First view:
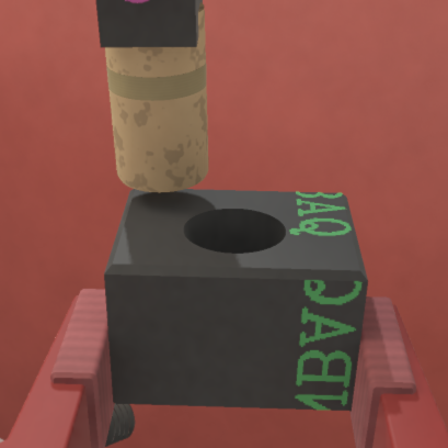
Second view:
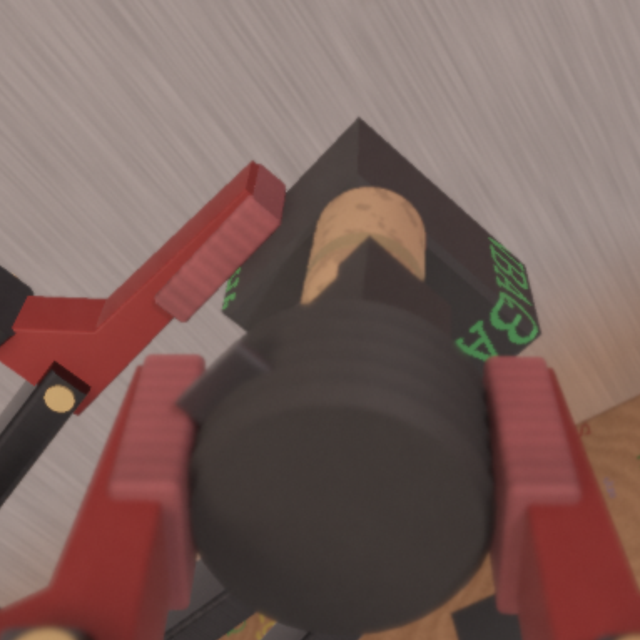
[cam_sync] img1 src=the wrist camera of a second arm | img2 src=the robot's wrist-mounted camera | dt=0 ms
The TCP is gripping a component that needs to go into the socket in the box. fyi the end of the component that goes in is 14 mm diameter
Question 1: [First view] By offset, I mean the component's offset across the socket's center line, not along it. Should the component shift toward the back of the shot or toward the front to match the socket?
Toward the front

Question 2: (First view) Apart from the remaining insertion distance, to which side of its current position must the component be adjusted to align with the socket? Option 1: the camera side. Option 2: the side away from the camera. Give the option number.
1

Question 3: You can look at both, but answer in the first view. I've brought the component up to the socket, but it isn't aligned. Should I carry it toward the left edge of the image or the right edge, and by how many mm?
The right edge, 11 mm

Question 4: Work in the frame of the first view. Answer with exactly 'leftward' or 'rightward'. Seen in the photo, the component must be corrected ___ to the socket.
rightward

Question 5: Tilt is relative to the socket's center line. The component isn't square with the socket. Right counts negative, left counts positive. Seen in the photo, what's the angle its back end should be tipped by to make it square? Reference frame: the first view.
-2°

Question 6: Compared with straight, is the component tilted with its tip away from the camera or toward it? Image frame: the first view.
It's tilted with its tip away from the camera.
